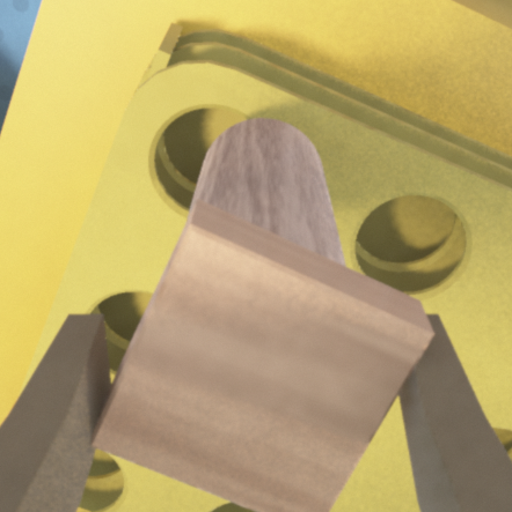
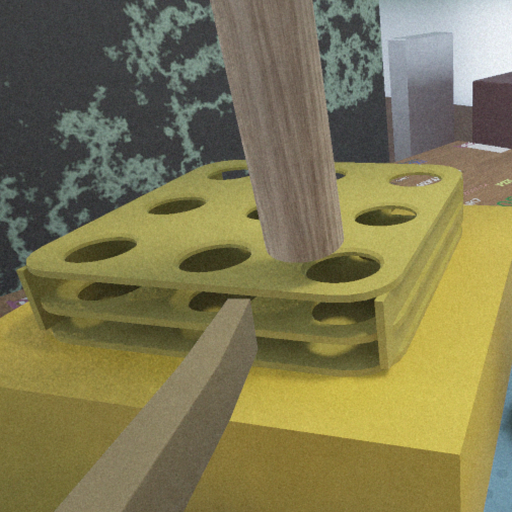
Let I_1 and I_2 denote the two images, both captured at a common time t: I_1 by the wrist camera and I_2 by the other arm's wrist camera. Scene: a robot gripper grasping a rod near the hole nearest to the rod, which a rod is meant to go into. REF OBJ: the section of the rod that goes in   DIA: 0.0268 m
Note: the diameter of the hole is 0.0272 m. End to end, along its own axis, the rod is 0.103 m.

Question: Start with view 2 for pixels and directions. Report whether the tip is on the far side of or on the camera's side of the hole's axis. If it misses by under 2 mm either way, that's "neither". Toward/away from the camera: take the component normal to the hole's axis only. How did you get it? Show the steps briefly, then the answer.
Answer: View 2: tip at [305, 241], hole at [342, 264]
View 1: tip at [262, 178], hole at [212, 166]
Let g be the gap along the axis, d the offset away from view 2's camera, and s the offset to the right in view 2
s ≈ -12.0 mm
In view 2 it looks 9.2 mm out along the axis: 0.91 g + 0.42 d + 0.01 s = 9.2
In view 1 it looks 0.3 mm out along the axis: 0.37 g + 0.9 d + 0.23 s = 0.3
Solving: g = 10.7 mm, d = -1.0 mm
=> neither
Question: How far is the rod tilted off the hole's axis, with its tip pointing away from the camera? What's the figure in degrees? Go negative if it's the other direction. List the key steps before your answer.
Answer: If it were straight, the rod would be seen about 68° from end-on
It's seen about 60° from end-on
Its back end leans 68 - 60 = 8° towards the camera, so its tip points away from the camera
=> 8
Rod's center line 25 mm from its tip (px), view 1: [261, 209]
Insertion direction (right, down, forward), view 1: [0.00, -0.49, 0.87]
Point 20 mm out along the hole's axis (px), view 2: [336, 211]
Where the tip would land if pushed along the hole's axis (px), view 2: [309, 269]
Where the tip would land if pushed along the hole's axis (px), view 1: [263, 161]
